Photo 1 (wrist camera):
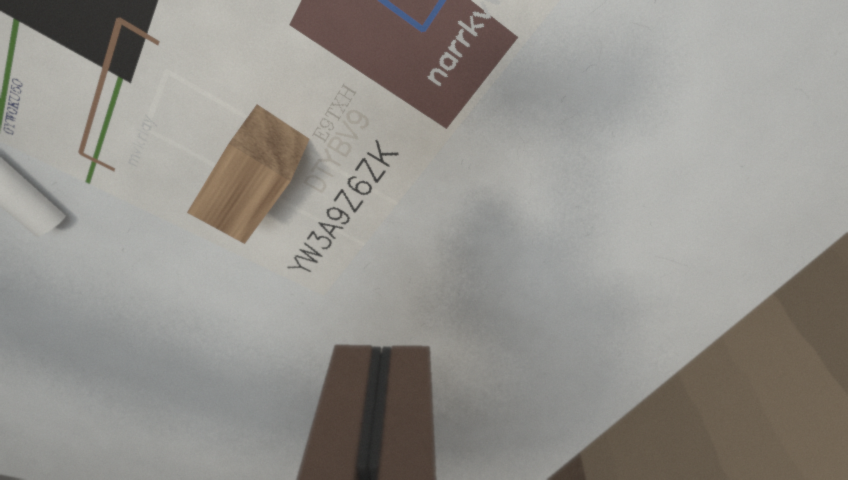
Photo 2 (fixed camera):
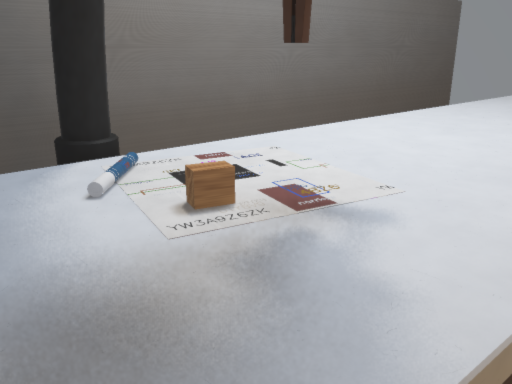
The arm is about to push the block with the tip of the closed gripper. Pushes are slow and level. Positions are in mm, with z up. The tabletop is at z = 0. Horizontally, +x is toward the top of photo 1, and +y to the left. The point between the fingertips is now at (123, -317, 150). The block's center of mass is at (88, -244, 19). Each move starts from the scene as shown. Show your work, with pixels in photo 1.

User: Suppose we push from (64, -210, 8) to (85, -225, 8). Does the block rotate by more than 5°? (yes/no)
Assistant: Center of mass: (250, 174)
Path: (197, 206) to (216, 168)
Looking along the push, its line passes 14 mm left of the center of mass.
Pushing on the left turns it clockwise.
Answer: yes

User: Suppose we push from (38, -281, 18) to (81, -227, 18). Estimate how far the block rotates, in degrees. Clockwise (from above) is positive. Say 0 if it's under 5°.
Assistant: Center of mass: (250, 174)
Path: (345, 261) to (216, 187)
Looking along the push, its line passes 17 mm left of the center of mass.
Pushing on the left turns it clockwise.
Answer: 59
